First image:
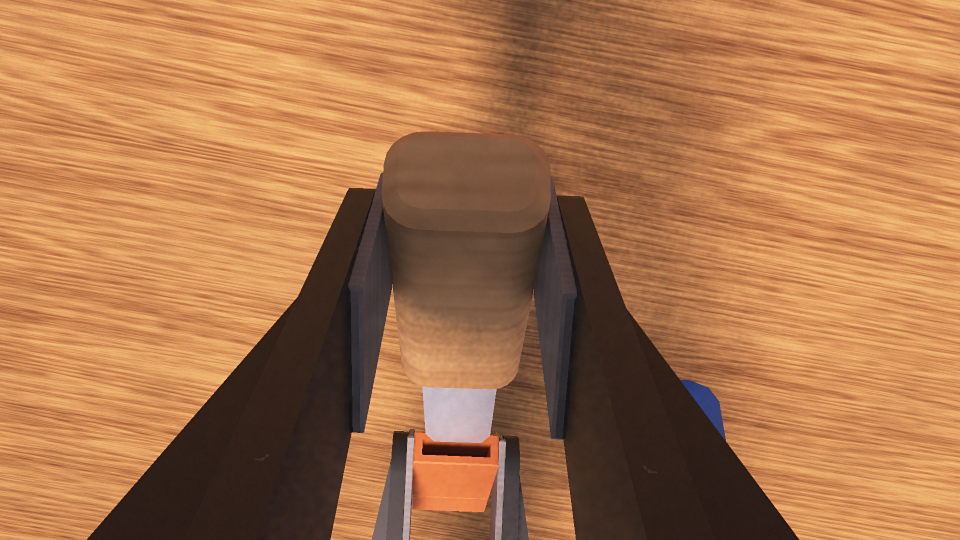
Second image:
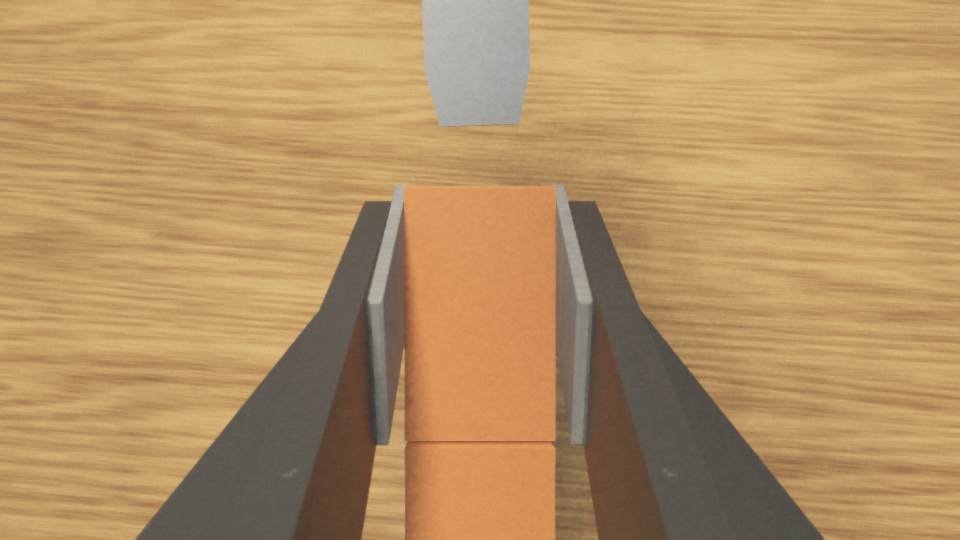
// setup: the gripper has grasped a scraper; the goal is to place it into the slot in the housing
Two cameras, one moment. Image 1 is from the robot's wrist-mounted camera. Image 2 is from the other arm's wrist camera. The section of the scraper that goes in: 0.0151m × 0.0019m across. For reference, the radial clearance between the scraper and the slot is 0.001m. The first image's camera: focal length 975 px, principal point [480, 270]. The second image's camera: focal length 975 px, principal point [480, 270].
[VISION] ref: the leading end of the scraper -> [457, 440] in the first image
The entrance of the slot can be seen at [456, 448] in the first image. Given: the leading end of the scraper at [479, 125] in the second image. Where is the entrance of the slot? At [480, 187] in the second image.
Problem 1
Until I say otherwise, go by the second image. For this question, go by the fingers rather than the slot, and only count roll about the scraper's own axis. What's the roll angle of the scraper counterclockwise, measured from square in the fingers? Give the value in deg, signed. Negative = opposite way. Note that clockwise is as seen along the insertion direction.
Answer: 0
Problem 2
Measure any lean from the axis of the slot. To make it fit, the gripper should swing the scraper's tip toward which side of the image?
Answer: Left
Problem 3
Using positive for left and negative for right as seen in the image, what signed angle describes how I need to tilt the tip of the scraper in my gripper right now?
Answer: 2°
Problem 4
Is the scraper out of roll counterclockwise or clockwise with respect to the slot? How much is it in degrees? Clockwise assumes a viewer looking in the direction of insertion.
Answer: 0 deg
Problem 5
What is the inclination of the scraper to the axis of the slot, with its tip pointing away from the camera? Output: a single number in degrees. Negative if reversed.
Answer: 0
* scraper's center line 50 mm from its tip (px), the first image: [460, 369]
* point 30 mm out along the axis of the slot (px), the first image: [462, 411]
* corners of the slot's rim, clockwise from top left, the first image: [422, 439], [490, 442], [490, 457], [421, 454]
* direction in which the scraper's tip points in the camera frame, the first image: [-0.03, 0.44, 0.90]
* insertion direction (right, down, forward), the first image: [-0.06, 0.44, 0.90]
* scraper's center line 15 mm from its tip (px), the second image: [475, 20]
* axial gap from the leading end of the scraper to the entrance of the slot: 8.9 mm
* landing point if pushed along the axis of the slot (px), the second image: [479, 187]
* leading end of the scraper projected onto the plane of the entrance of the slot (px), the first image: [456, 450]
